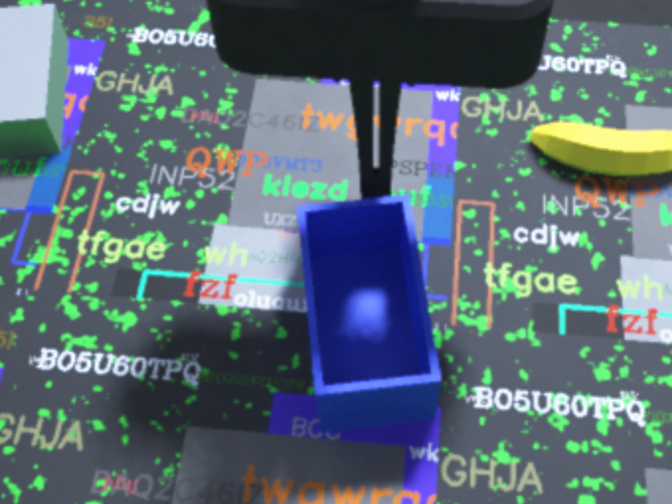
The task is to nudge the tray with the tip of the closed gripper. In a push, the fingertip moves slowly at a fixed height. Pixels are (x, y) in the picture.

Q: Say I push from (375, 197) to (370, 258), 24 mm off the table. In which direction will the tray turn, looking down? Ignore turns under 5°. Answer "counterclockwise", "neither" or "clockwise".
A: neither
